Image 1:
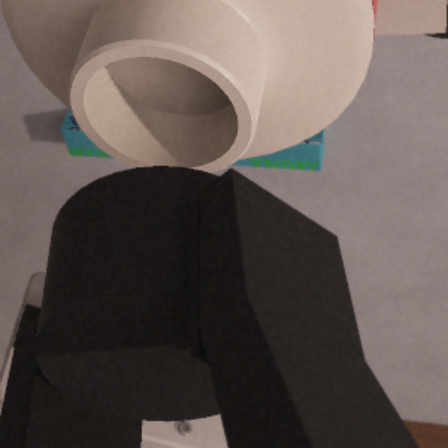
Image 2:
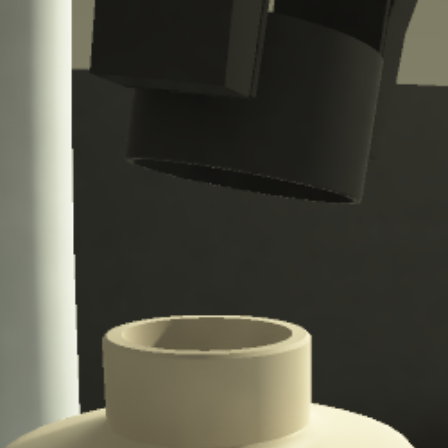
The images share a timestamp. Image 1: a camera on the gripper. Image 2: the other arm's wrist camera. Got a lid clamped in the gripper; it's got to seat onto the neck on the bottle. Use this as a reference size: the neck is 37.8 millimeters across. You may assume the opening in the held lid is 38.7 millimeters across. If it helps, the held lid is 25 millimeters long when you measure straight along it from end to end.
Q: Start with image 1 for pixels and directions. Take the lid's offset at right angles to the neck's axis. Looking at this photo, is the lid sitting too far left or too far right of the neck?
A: It's sitting too far right.
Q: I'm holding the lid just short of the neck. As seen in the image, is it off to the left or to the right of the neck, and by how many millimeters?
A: To the right, 7.2 mm
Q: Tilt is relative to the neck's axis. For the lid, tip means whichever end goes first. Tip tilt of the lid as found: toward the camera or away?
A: As found, the tip is tilted 8.0° away from the camera.
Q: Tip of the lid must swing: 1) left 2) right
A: 2
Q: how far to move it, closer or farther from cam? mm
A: closer, 2.8 mm
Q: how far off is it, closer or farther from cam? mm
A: farther, 2.8 mm
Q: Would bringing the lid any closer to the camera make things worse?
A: No
